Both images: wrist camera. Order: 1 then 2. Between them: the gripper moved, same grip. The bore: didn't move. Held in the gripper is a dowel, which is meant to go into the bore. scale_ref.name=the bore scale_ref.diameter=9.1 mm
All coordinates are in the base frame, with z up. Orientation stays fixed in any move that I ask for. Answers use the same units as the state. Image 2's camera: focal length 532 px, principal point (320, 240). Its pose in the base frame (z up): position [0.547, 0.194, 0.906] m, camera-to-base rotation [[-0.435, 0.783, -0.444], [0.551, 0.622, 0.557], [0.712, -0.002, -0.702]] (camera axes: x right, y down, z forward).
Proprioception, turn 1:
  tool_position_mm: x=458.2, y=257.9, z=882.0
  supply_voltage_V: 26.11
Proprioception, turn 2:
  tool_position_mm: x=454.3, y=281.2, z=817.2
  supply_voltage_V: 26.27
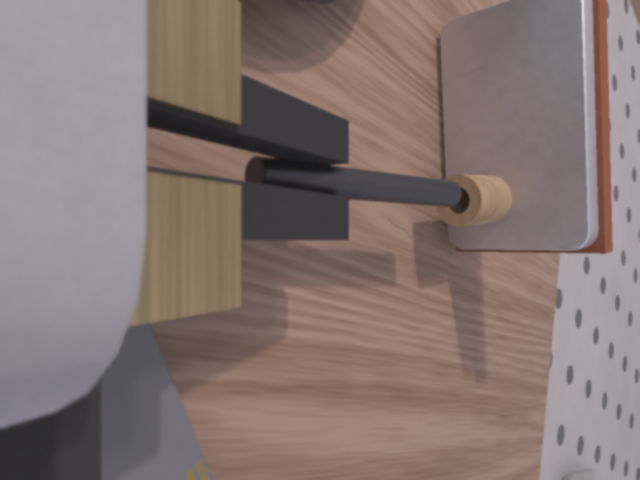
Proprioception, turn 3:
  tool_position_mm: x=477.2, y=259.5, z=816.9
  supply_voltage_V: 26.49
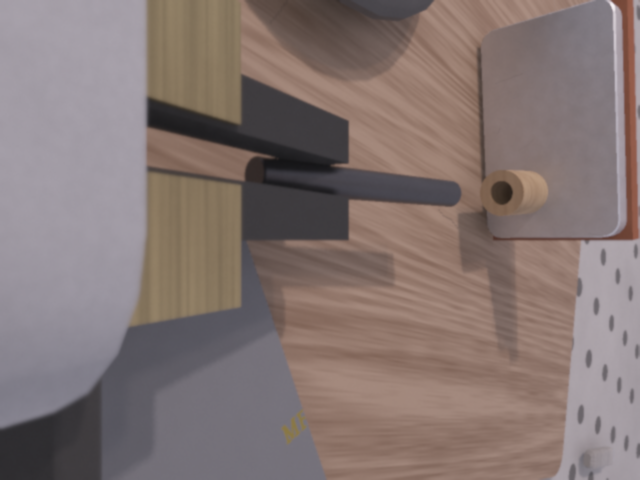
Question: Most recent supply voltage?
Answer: 26.49 V

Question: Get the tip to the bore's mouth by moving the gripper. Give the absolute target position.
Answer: x=446.6, y=292.4, z=811.5
